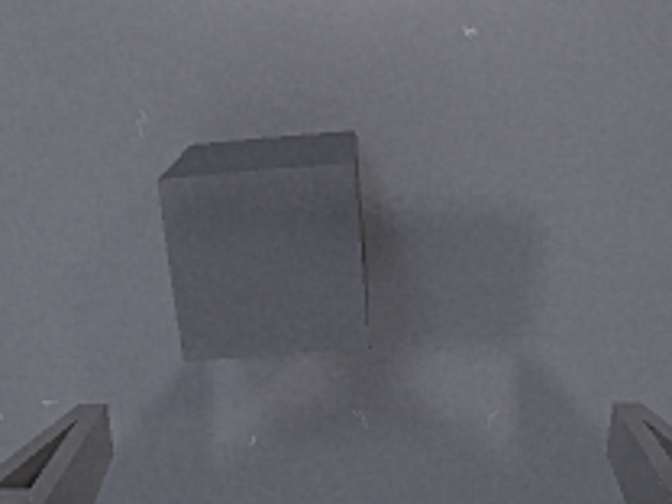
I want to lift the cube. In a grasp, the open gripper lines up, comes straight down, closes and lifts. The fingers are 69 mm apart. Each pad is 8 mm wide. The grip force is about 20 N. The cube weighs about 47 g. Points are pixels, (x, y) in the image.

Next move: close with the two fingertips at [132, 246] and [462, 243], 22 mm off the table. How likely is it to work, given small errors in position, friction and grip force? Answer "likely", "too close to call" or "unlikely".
likely
